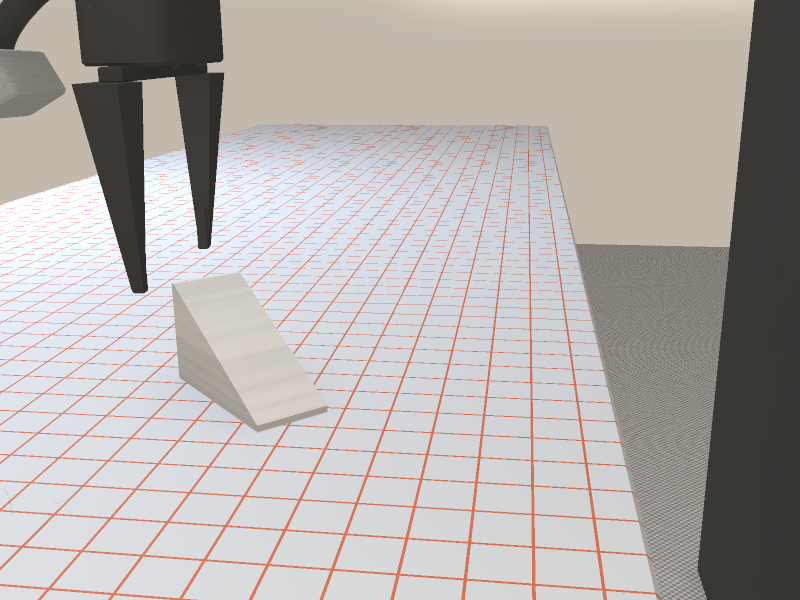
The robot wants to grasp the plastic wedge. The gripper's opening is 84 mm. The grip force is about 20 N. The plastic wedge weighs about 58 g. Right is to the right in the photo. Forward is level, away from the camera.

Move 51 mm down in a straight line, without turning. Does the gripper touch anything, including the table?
Yes.
